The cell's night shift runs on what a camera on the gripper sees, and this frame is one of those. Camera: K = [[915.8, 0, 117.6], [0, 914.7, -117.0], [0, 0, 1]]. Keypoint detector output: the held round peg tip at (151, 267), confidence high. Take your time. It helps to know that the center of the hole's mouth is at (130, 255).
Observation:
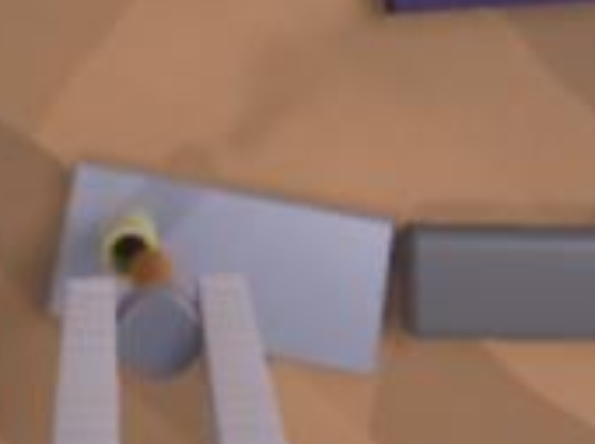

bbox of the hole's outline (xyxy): [109, 233, 150, 276]
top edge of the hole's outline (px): (130, 233)
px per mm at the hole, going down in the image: 5.7
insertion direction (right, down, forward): [-0.01, 0.15, 0.99]
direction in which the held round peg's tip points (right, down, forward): [0.01, 0.10, 0.99]
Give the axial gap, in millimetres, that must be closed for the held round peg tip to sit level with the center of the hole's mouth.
Hard to tell when looking along the axis: probably 4 to 23 mm. A look from the side would help.
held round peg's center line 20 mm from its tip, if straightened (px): (158, 301)
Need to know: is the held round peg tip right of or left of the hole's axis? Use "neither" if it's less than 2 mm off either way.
right
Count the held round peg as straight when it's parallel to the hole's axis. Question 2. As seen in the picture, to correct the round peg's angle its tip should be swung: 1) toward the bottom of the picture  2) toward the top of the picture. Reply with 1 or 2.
1
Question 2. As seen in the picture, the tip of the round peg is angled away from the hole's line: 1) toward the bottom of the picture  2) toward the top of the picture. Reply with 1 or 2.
2
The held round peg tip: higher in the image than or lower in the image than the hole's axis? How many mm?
0.1 mm lower
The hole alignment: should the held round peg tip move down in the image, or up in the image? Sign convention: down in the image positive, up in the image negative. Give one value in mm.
-0.1
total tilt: 3°
